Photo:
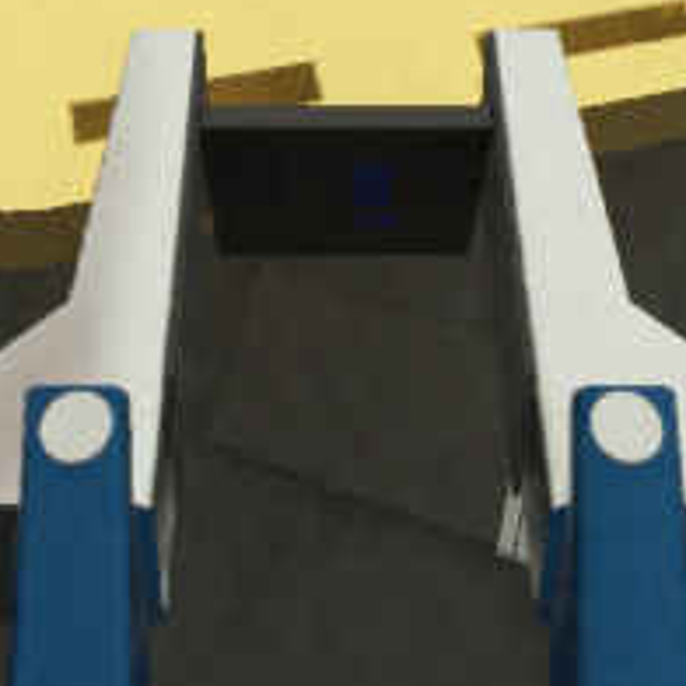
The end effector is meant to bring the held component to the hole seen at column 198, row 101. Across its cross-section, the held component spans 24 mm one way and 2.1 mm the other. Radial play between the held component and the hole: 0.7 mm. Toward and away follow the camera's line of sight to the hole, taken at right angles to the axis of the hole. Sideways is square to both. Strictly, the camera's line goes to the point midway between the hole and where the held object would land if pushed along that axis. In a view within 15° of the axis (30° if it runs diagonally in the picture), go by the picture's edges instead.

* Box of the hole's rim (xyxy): [71, 64, 322, 141]
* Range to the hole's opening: 16.7 cm
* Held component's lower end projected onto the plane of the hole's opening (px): (338, 250)
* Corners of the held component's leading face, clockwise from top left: (219, 232), (465, 232), (466, 255), (218, 255)
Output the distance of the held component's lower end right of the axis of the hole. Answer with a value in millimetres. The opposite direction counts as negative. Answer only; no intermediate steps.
+19.0
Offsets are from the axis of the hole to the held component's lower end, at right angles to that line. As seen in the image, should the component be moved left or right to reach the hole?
Left
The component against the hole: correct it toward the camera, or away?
away
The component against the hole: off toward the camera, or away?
toward the camera
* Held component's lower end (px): (342, 244)
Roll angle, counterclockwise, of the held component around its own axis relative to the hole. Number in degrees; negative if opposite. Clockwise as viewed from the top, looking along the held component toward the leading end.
-14
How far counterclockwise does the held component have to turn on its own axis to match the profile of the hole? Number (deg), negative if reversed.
+14
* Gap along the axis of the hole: 2.3 mm
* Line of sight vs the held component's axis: 17°
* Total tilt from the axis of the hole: 11°
